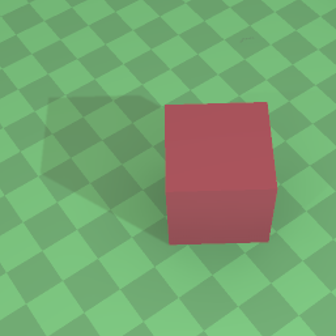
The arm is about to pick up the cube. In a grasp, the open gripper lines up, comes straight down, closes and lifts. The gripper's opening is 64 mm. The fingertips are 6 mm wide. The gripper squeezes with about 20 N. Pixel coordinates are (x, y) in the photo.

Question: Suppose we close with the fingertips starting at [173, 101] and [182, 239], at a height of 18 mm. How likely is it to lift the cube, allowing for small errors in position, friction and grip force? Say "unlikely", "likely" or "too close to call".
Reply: likely
